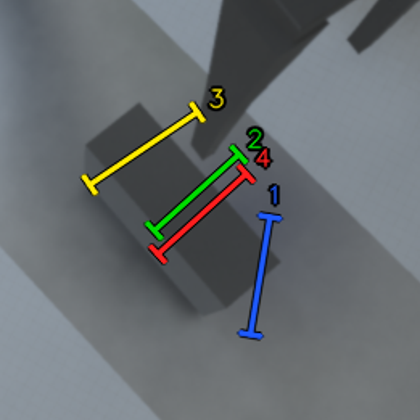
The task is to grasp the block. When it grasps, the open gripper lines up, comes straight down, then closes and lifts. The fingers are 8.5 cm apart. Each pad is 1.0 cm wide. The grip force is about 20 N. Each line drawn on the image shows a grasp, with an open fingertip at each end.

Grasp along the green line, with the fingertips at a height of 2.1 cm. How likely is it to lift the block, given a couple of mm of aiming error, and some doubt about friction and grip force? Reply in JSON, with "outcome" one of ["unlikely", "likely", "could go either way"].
{"outcome": "unlikely"}
